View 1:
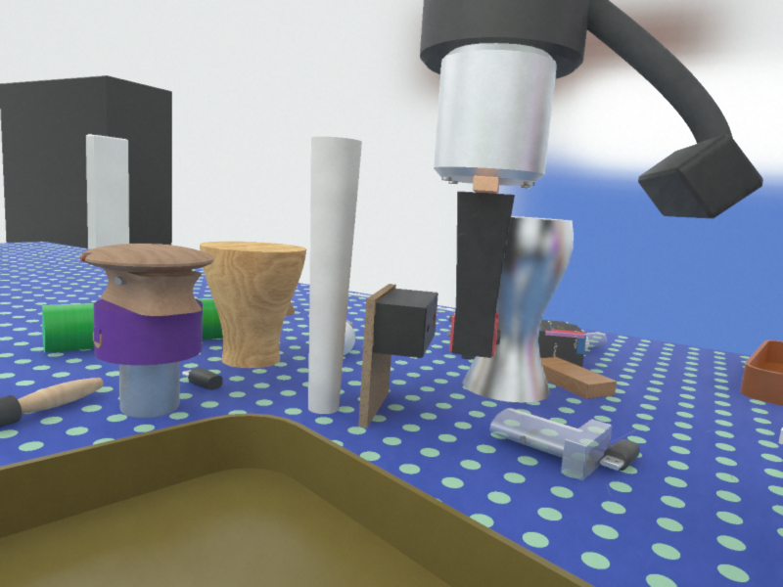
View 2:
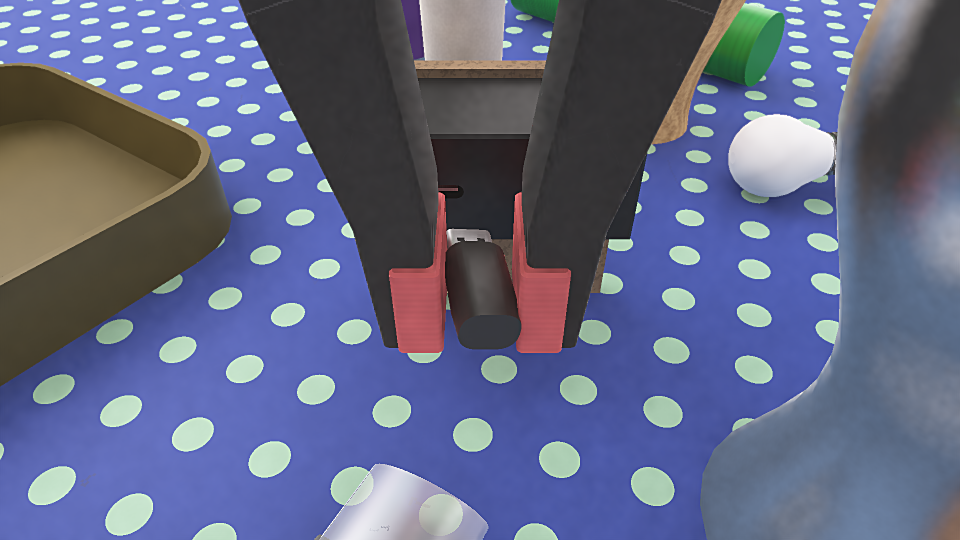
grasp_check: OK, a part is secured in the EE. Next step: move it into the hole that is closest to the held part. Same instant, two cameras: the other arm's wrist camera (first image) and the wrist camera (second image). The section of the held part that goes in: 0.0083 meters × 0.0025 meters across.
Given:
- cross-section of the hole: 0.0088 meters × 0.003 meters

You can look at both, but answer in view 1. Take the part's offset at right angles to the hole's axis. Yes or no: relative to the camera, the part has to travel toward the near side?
Yes
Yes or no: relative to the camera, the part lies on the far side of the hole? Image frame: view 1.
Yes
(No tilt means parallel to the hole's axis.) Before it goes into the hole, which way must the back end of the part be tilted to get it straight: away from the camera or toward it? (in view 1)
The back end must be tilted 8.6° toward the camera.
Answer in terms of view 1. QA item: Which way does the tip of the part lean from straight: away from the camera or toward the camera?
The tip leans 8.6° toward the camera.
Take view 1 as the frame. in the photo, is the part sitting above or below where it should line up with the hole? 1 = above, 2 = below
2
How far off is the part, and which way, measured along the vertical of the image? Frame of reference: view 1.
1.6 mm toward the bottom
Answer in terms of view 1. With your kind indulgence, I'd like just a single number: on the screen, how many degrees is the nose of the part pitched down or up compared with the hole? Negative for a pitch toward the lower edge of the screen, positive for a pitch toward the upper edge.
-2.1°
